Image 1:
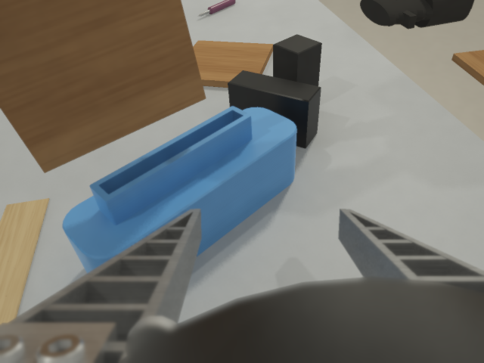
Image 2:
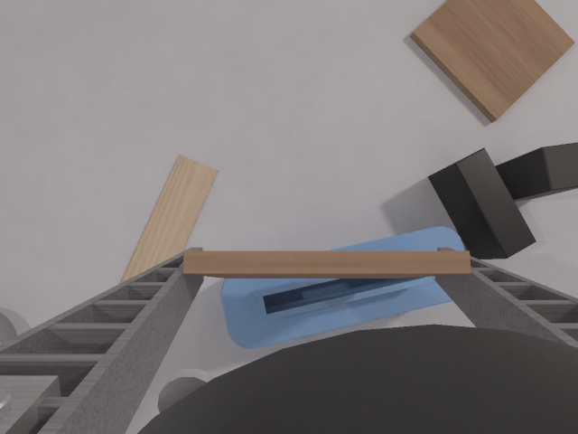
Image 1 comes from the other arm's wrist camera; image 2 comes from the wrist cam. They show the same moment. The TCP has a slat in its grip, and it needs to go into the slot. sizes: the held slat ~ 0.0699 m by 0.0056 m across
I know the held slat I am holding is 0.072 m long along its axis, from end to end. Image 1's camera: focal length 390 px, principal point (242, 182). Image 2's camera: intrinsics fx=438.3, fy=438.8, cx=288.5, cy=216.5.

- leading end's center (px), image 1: (128, 130)
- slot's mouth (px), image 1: (177, 147)
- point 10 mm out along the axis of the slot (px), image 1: (173, 127)
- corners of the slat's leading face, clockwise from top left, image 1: (42, 166), (200, 94), (206, 98), (44, 173)
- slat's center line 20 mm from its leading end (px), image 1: (109, 87)
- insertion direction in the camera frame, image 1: [0.05, 0.74, 0.67]
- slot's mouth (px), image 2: (345, 286)
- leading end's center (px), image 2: (311, 271)
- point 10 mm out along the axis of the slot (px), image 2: (351, 287)
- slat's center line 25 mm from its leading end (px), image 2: (315, 269)
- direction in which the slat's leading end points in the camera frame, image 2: [0.00, 0.15, 0.99]
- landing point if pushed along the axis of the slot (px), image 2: (307, 271)
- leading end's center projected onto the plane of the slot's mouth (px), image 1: (135, 153)

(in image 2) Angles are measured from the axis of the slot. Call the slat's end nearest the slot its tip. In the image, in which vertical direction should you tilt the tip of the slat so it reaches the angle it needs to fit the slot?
Up

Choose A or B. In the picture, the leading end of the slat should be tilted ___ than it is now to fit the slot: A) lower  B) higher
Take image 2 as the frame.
B

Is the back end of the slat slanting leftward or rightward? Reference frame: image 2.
It slants leftward.

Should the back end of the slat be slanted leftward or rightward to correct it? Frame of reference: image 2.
It should be slanted rightward.

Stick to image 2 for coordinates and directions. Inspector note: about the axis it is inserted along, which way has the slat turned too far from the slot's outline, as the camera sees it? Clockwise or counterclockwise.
clockwise

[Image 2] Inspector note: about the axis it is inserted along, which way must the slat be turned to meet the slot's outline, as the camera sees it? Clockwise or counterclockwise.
counterclockwise

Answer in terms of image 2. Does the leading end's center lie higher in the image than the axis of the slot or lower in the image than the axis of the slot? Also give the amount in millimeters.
6.6 mm higher

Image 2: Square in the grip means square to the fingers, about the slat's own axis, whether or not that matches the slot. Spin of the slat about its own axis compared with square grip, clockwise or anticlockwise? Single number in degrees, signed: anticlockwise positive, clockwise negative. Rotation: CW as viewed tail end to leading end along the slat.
0

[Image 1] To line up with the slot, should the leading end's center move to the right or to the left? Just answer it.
right

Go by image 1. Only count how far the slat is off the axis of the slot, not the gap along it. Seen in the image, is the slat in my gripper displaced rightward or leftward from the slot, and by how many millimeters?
Leftward, 17.9 mm
